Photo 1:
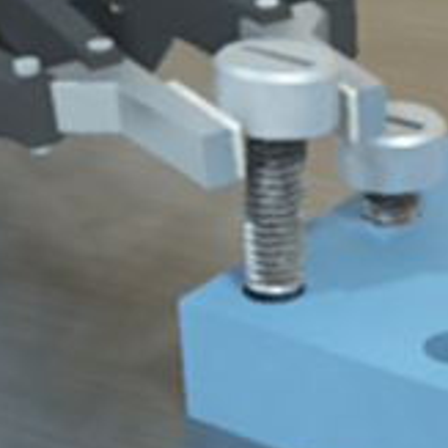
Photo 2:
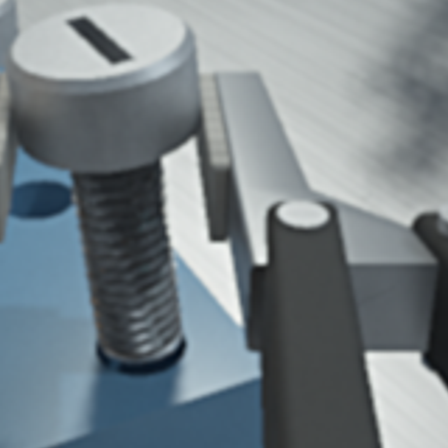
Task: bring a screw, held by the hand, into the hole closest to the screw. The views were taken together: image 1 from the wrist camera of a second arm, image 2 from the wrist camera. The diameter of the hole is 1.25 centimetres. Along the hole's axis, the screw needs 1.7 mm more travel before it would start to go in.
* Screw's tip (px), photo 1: (273,281)
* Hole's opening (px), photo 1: (273,289)
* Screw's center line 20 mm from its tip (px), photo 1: (275,183)
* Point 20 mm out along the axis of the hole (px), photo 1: (269,193)
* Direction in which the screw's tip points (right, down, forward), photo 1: [-0.07, 0.84, 0.54]
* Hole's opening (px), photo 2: (140,345)
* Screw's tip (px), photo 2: (140,335)
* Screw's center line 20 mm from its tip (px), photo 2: (122,210)
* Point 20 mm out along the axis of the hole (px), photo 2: (134,220)
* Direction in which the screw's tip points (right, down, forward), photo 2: [0.12, 0.89, 0.45]
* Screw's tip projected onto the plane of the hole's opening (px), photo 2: (140,345)
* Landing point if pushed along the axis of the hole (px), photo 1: (273,289)

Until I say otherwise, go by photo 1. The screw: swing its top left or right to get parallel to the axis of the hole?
Left

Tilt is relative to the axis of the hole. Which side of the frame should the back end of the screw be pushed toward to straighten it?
Left

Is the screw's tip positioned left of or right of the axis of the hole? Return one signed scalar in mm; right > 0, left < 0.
0.0

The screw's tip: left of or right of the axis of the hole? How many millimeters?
0.0 mm

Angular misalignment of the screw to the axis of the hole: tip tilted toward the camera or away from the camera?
Toward

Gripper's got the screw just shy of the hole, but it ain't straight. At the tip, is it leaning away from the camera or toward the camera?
Toward
